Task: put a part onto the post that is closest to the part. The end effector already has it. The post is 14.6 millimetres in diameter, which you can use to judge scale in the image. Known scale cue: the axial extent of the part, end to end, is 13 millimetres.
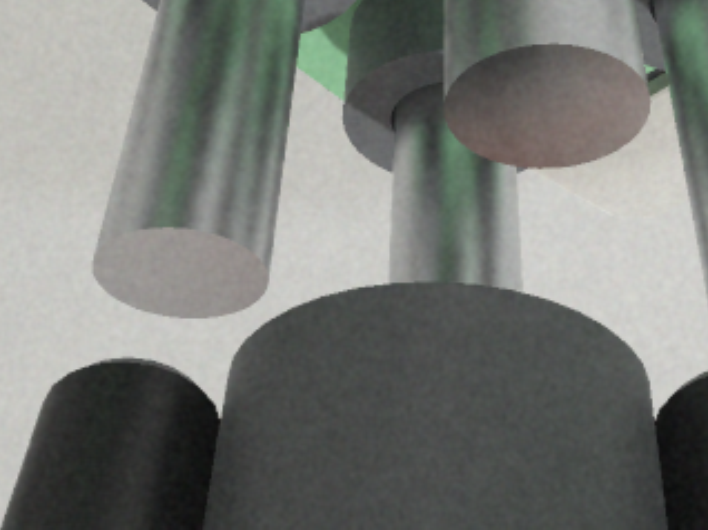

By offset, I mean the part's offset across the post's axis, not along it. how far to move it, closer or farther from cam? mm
closer, 9.7 mm
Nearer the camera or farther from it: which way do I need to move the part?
Nearer the camera.
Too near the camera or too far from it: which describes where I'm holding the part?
Too far from it.
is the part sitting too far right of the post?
no
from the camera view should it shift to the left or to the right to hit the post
to the right
